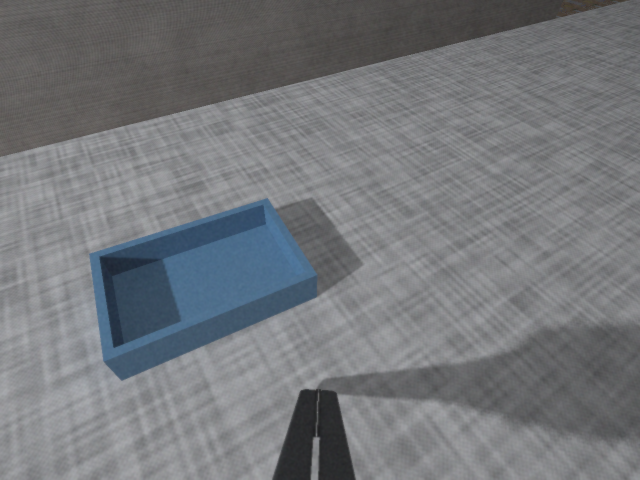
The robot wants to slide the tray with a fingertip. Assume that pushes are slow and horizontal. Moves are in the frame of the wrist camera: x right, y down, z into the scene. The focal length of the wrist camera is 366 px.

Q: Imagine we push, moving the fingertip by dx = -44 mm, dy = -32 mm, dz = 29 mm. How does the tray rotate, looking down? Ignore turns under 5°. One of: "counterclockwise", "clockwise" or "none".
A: none

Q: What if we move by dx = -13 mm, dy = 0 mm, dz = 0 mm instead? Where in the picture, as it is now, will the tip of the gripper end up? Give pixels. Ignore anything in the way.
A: (285, 393)

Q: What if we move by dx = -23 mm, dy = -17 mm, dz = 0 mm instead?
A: (258, 351)

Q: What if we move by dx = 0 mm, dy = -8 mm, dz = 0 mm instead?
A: (318, 372)

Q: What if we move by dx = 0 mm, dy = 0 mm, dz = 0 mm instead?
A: (317, 394)
